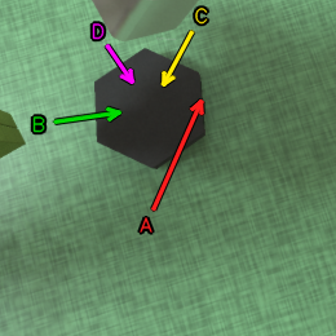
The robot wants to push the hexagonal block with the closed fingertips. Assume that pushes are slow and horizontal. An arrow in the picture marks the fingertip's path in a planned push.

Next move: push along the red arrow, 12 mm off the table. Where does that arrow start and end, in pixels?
From [153, 208] to [201, 101]

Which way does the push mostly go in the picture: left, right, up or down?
up

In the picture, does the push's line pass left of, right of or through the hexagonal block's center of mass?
Right of it

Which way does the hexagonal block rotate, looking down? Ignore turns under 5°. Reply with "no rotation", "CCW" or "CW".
CCW
